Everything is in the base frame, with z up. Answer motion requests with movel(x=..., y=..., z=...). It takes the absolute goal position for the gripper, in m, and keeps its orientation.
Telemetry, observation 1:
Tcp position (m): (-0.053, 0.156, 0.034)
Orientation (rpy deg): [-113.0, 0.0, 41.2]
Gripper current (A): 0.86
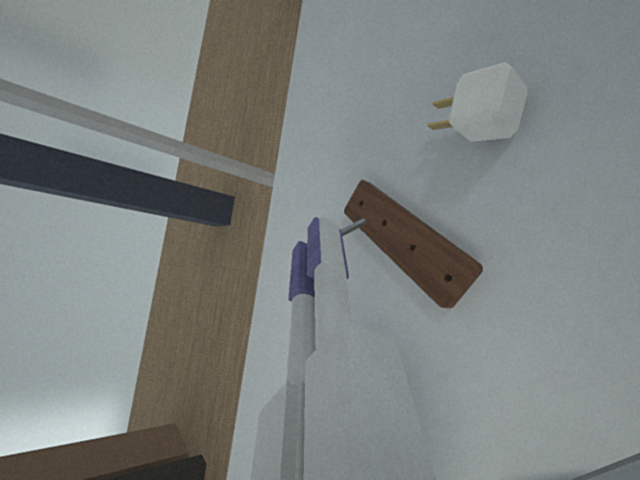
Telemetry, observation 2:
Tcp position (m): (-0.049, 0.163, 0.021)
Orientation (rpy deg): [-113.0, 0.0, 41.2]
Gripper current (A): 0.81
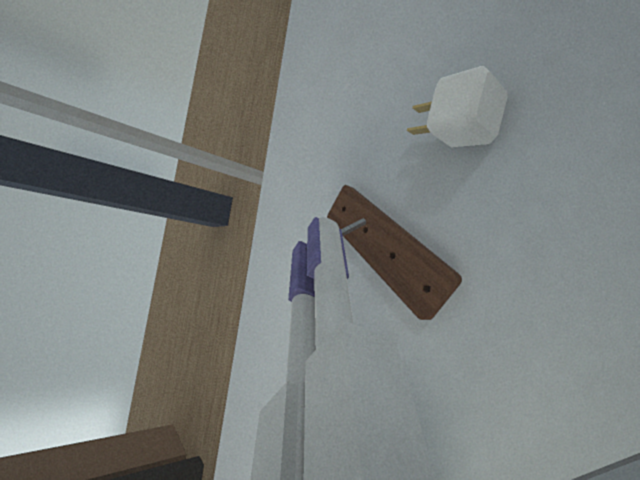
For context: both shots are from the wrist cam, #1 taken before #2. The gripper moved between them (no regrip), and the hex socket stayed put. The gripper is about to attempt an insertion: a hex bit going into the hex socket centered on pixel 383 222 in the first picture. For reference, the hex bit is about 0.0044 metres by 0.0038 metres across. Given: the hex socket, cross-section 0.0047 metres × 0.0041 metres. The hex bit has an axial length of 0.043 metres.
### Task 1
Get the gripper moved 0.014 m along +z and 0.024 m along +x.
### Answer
movel(x=-0.025, y=0.163, z=0.035)
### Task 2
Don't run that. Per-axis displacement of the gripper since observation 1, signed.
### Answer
(0.004, 0.007, -0.013)
